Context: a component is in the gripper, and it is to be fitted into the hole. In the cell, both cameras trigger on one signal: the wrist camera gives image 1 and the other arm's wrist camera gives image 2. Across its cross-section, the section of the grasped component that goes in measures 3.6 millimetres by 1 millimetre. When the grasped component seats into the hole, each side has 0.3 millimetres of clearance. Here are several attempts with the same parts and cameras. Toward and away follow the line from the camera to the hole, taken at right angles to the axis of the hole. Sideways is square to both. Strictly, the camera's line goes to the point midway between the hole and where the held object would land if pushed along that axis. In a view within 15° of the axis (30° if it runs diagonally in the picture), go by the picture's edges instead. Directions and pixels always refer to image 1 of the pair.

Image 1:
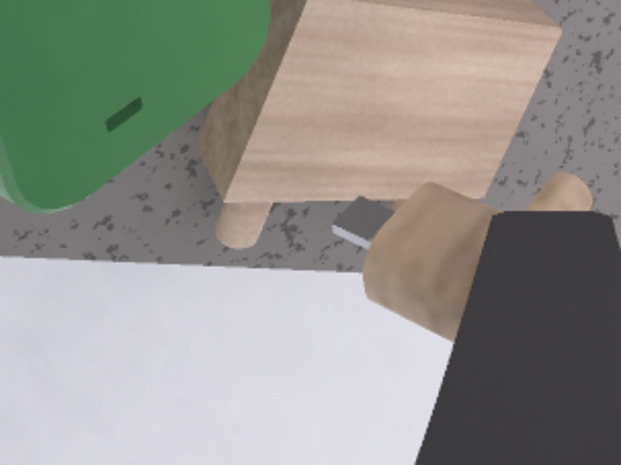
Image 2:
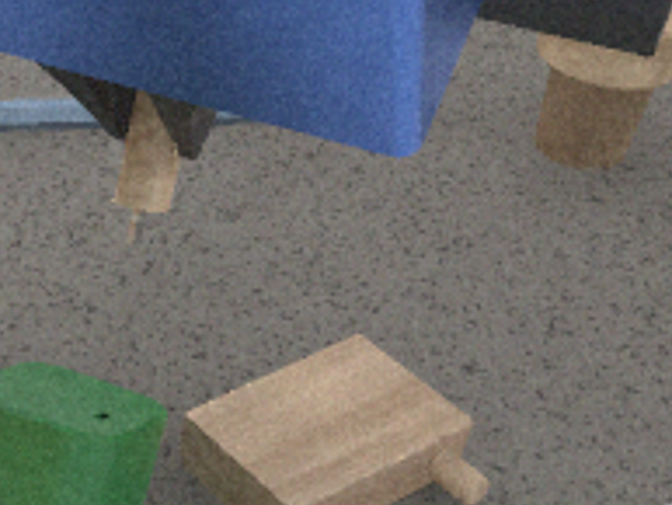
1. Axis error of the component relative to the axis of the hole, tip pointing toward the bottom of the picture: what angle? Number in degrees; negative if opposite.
1

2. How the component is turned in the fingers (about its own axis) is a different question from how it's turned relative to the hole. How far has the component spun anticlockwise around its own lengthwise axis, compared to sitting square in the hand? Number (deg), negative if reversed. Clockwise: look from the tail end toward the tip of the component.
0

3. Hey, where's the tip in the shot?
(346, 213)

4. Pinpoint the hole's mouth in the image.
(124, 114)

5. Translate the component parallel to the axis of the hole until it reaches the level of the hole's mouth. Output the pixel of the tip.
(117, 100)

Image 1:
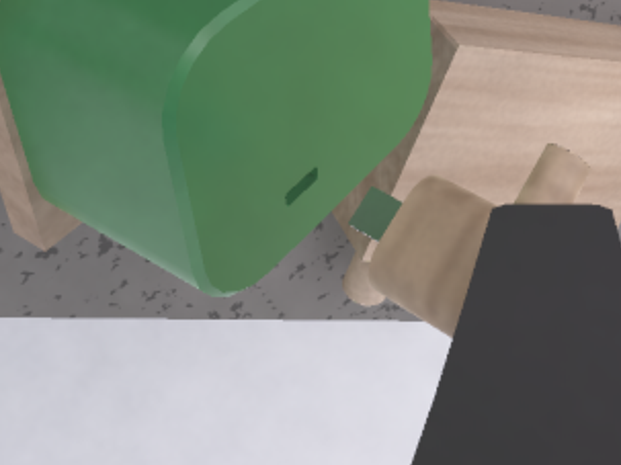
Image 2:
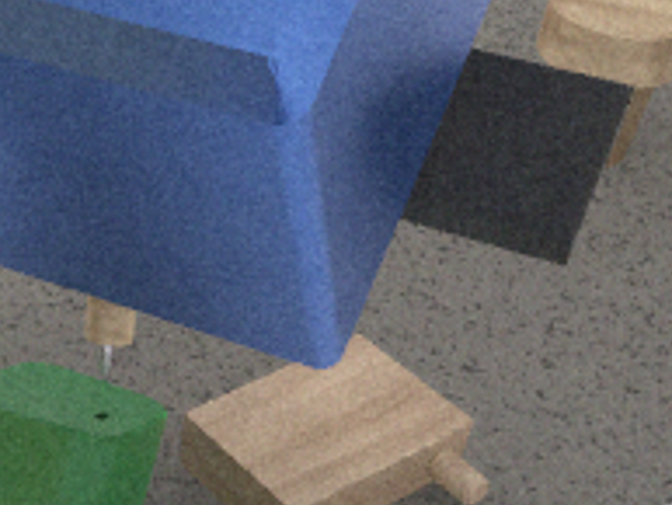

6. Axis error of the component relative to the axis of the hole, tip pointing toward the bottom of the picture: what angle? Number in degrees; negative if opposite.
-3

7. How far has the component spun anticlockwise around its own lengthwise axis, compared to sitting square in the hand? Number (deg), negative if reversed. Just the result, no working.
29

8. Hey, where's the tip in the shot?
(362, 206)

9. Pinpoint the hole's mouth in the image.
(302, 186)

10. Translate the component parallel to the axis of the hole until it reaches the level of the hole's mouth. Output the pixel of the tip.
(298, 175)
